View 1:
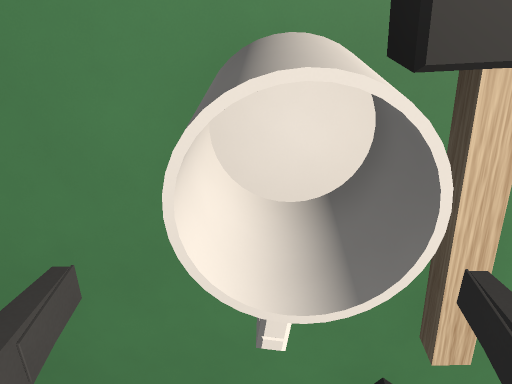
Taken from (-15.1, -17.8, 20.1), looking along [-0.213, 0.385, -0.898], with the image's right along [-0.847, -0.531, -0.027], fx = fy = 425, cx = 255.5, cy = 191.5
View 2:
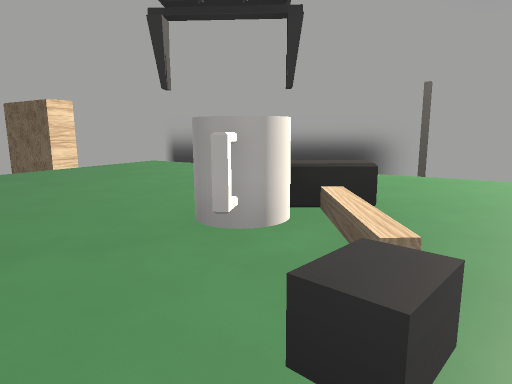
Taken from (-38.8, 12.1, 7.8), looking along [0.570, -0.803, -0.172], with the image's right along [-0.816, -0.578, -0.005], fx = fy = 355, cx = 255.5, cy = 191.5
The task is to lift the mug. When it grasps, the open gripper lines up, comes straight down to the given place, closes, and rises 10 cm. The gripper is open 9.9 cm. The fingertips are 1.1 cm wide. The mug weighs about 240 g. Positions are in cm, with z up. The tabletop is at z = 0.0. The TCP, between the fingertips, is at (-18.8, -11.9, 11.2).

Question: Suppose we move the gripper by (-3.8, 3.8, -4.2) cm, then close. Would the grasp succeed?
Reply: Yes.
